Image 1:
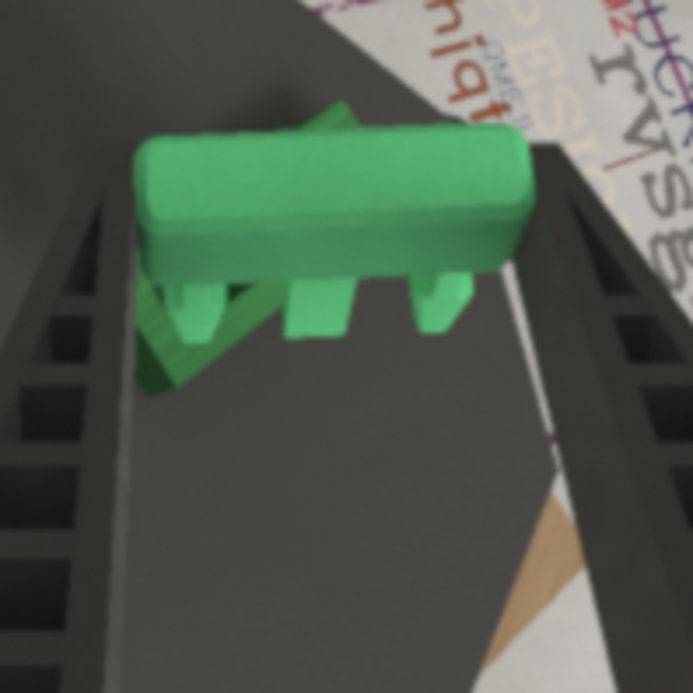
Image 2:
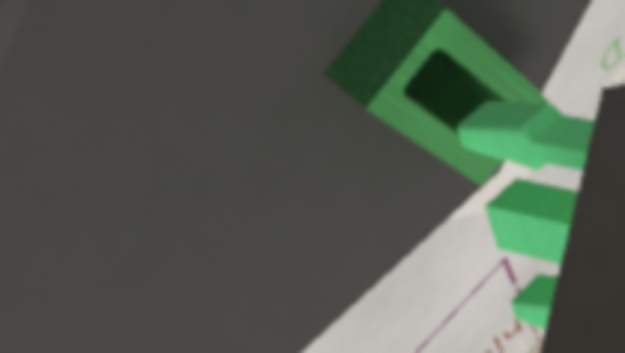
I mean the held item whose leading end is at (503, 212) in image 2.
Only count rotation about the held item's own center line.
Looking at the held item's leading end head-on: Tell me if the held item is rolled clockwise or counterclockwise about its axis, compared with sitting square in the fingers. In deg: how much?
Clockwise, 2.7°
